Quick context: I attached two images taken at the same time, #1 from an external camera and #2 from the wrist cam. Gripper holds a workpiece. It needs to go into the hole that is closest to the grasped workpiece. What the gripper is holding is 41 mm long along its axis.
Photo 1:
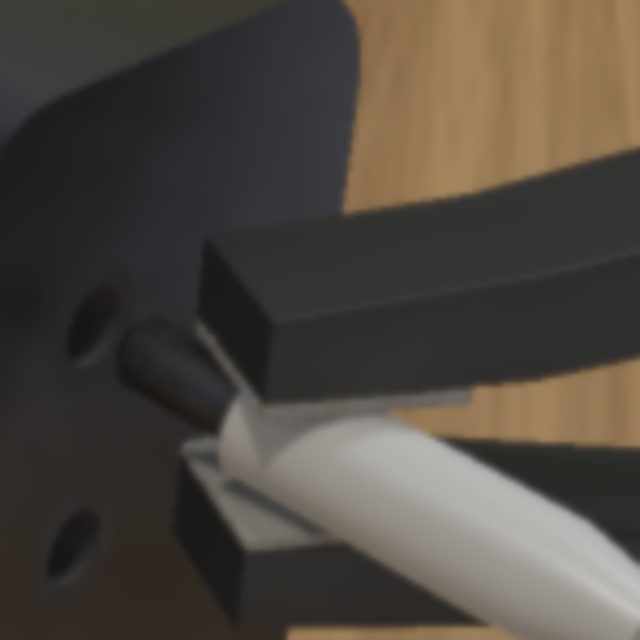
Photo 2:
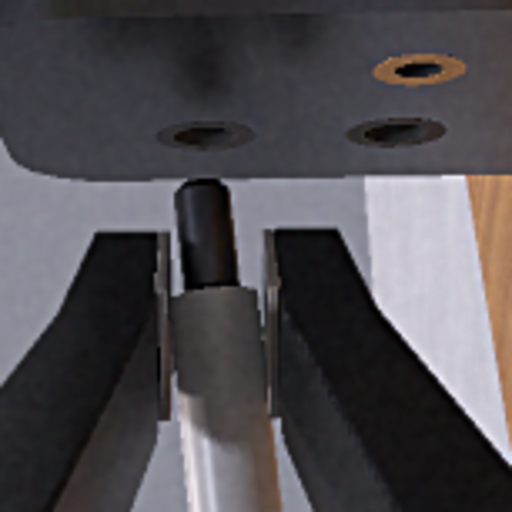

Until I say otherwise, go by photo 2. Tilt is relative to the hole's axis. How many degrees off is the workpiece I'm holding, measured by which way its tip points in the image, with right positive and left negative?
-5°

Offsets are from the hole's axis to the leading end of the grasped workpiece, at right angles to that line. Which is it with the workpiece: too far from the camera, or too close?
Too far from the camera, 1.2 mm.

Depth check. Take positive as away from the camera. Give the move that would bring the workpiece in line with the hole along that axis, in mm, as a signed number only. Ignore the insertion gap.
-1.2
